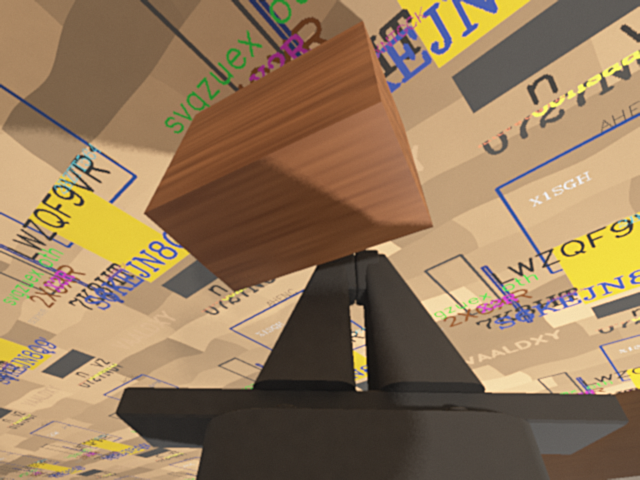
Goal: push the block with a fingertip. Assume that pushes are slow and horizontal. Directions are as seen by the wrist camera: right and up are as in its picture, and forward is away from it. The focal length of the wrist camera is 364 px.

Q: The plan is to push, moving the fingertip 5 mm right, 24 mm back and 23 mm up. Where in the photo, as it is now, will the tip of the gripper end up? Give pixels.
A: (379, 174)

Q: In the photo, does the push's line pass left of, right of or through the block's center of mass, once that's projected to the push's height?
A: Right of it

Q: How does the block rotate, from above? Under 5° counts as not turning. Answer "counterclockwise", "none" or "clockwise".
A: counterclockwise

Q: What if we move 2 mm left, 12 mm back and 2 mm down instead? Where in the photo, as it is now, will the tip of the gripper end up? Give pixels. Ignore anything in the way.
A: (350, 267)

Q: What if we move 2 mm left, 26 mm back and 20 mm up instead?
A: (354, 185)

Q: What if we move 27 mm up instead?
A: (353, 175)
